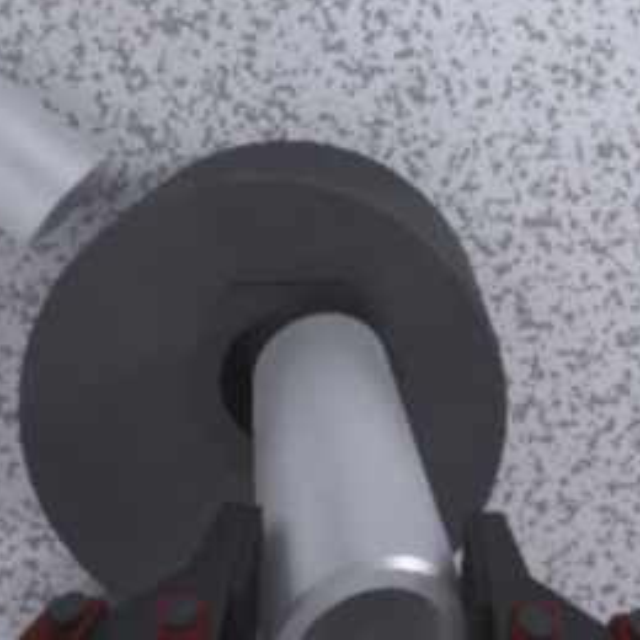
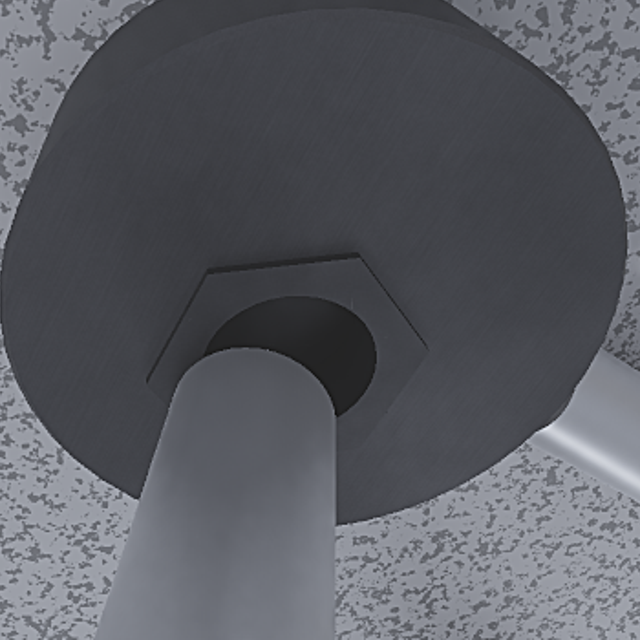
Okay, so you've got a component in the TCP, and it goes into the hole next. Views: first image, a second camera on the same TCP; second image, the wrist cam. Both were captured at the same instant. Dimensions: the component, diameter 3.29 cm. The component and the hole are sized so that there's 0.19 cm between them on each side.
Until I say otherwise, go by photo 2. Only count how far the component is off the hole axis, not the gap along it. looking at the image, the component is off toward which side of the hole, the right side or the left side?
the left side
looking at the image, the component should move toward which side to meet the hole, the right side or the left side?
the right side
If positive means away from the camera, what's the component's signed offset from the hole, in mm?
+4.8 mm
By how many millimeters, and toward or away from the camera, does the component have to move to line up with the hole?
4.8 mm toward the camera.
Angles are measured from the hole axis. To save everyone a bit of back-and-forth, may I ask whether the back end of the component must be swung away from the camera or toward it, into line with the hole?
Away
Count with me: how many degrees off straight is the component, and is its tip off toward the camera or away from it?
8 degrees, away from the camera.
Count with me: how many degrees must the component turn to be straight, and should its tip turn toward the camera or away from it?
8 degrees, toward the camera.
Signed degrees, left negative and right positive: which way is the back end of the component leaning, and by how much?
-11°
